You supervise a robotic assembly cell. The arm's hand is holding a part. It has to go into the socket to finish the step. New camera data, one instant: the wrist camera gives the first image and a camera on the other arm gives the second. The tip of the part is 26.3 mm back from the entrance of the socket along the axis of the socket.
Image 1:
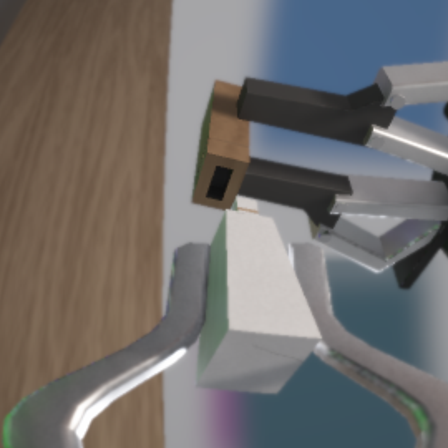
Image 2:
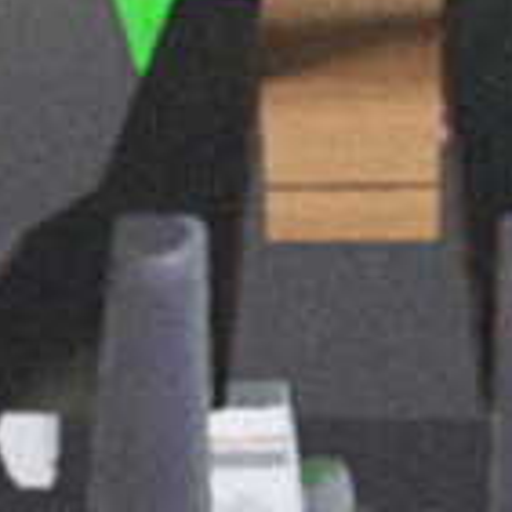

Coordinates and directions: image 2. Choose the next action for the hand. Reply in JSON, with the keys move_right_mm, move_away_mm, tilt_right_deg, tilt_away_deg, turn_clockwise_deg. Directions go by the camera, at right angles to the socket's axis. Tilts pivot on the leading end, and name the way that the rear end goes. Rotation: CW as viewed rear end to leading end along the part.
{"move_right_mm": 13.9, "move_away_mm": 0.9, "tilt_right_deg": 2, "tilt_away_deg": 5, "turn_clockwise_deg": -3}
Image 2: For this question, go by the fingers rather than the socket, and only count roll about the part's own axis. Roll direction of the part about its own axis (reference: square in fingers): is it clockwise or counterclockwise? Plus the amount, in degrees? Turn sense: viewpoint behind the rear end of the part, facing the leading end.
clockwise, 19.6 degrees
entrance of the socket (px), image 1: x=219, y=183
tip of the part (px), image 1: x=237, y=216
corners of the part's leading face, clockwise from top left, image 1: x=236, y=196, x=255, y=200, x=238, y=235, x=220, y=232
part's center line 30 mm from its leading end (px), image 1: x=251, y=330
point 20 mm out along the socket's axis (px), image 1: x=215, y=236
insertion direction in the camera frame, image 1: [0.00, -0.54, 0.84]
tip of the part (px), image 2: x=237, y=396
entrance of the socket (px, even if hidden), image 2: x=351, y=202
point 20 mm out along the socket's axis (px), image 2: x=352, y=341
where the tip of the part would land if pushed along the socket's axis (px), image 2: x=230, y=213
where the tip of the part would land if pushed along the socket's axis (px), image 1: x=239, y=146
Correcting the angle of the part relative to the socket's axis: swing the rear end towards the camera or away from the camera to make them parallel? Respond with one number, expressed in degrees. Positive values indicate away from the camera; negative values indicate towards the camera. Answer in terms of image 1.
+0.5
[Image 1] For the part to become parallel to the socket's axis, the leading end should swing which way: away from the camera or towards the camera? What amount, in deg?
towards, 0.5 degrees
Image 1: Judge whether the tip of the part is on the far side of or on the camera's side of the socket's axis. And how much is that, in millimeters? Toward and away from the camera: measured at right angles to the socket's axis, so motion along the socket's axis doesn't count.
camera's side, 13.0 mm
